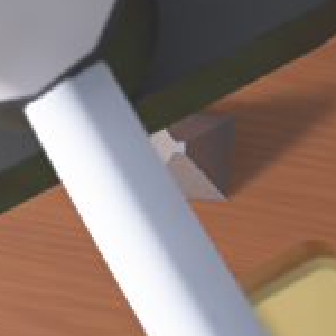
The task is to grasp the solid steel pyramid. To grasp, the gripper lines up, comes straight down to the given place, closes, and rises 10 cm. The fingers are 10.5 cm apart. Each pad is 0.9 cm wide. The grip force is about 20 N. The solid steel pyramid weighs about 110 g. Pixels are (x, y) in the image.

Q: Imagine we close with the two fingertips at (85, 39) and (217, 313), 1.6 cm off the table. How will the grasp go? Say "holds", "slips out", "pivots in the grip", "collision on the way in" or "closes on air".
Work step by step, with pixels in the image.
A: Way in: clear.
The fingers overlap it by 0.7 cm from their tips.
They meet a corner or a slope.
That's too steep for friction to hold.
Answer: slips out
